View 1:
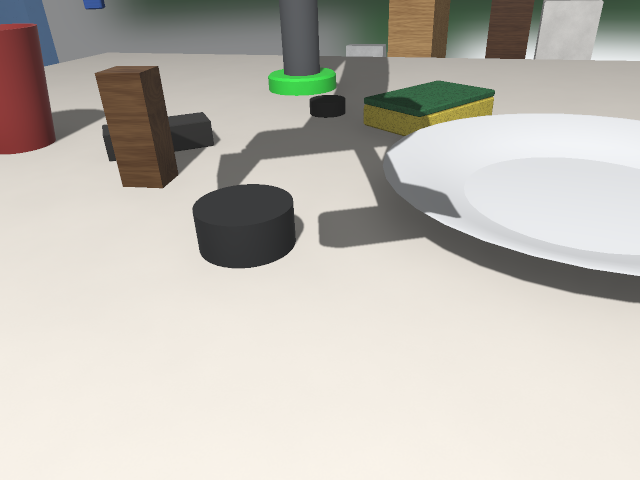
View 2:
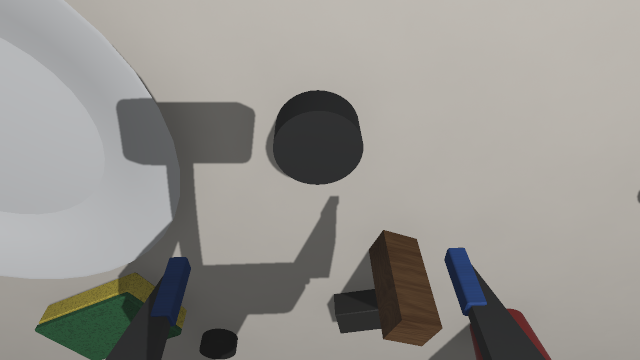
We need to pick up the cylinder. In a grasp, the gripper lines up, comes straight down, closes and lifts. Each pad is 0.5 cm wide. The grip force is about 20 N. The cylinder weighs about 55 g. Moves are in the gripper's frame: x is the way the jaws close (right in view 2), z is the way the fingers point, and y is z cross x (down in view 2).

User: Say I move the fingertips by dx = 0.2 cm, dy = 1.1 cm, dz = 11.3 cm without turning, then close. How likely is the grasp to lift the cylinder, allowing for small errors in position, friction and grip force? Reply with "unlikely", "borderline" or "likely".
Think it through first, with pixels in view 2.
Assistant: Open fingertips: [239, 125] and [395, 120]
Their height above the table: 1.4 cm
Way in: clear.
The fingers overlap it by 1.1 cm from their tips.
Width at the pads: 5.1 cm
Once gripped, the pads press on it about 20° from head-on.
Weight: about 55 g
Center of mass: [317, 139], 1.3 cm horizontally from the middle of where it's gripped
The pads can hold that.
Answer: likely

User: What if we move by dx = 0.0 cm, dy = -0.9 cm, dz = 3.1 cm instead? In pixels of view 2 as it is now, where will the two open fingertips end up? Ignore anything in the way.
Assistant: [201, 190] and [428, 182]

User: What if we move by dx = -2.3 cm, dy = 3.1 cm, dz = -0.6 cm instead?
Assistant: [149, 322] and [380, 314]

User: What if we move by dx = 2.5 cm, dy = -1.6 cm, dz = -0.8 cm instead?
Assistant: [248, 250] and [536, 241]

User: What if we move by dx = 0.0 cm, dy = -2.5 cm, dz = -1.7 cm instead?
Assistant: [157, 256] and [476, 245]

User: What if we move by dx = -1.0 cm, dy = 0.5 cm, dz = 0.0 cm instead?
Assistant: [166, 271] and [417, 262]

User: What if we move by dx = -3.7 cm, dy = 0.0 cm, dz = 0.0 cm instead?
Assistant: [91, 265] and [348, 257]

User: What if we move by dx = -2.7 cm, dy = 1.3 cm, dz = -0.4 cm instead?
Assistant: [126, 293] and [373, 284]

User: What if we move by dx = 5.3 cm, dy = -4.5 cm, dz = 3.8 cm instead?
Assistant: [326, 100] and [580, 93]
